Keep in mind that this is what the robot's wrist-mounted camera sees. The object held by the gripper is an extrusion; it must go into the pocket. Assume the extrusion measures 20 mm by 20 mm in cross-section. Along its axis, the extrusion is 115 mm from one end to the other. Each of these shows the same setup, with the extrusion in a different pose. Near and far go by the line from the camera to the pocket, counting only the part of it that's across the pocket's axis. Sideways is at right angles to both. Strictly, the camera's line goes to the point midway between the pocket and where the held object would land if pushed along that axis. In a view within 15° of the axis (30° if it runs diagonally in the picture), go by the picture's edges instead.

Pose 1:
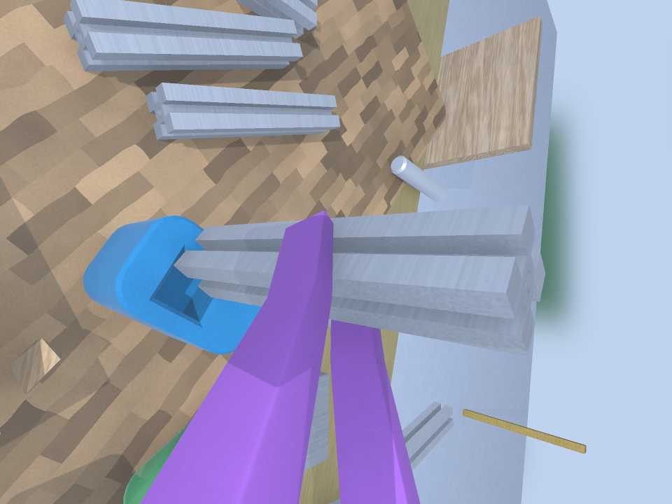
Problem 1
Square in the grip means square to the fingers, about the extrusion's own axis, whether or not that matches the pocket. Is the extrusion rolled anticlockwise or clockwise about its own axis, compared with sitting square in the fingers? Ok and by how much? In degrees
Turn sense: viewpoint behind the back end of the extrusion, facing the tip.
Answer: 0°

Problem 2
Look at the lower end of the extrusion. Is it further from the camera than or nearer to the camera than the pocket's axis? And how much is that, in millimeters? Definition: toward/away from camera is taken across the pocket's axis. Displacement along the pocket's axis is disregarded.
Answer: 4.6 mm further

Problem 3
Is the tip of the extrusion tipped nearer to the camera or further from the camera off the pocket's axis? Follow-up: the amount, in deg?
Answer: 2° nearer

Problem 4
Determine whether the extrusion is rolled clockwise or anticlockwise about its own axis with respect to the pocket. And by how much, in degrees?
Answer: 8° clockwise

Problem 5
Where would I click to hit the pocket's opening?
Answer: [194, 286]

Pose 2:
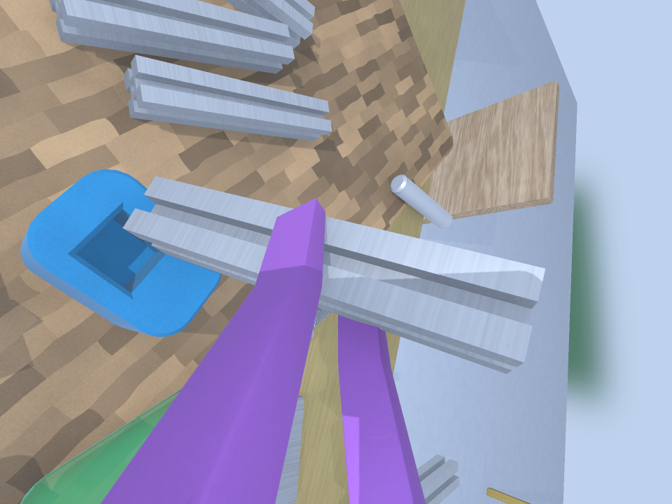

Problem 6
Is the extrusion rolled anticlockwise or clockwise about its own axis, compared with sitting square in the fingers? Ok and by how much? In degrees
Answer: 14° anticlockwise

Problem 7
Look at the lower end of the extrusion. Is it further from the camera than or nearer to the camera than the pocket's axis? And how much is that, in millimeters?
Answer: 12.4 mm further

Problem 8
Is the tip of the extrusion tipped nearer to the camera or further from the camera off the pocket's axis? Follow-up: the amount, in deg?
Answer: 14° nearer

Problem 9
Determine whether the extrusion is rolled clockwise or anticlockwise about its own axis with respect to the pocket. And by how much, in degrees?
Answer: 14° anticlockwise

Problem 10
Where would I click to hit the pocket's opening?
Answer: [128, 250]
